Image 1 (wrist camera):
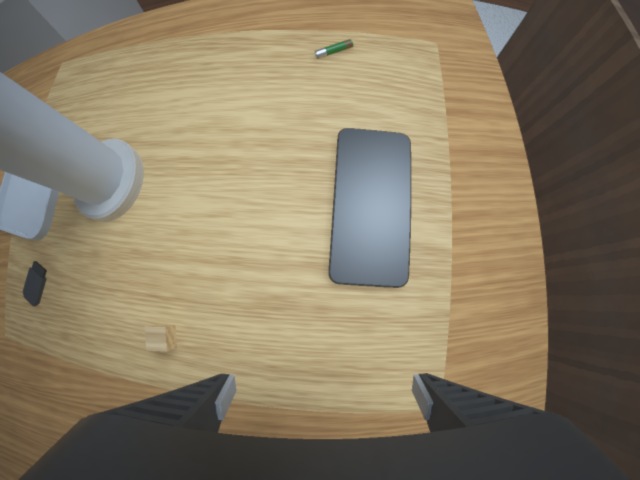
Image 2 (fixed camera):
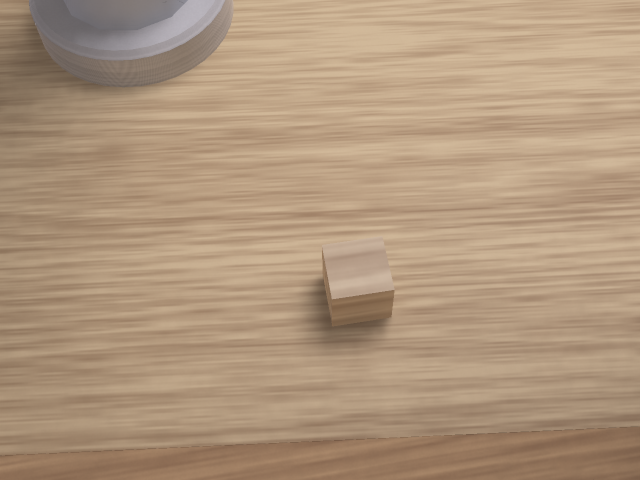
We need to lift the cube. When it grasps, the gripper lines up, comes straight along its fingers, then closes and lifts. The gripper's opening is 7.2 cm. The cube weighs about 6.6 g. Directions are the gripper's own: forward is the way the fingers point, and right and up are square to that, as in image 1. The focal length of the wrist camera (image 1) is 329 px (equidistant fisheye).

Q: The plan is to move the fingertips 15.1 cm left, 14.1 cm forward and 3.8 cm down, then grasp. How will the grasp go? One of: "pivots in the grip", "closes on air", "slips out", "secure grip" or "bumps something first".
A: secure grip

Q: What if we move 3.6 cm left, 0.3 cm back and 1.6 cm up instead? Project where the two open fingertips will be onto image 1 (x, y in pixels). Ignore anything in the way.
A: [149, 344] and [324, 354]

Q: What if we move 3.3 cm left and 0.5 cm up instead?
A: [162, 364] and [331, 374]

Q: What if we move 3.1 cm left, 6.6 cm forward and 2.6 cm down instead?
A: [217, 362] and [331, 366]

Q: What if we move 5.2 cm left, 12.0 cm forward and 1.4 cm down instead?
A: [211, 314] and [302, 317]
